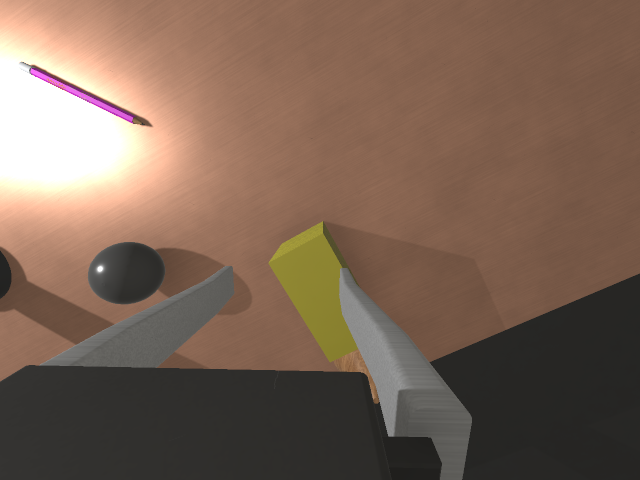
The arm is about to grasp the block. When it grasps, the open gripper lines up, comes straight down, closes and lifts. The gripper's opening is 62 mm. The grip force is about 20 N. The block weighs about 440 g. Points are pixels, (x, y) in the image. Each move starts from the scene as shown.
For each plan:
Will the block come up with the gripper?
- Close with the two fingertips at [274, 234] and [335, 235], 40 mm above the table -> No
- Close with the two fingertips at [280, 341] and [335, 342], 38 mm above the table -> No
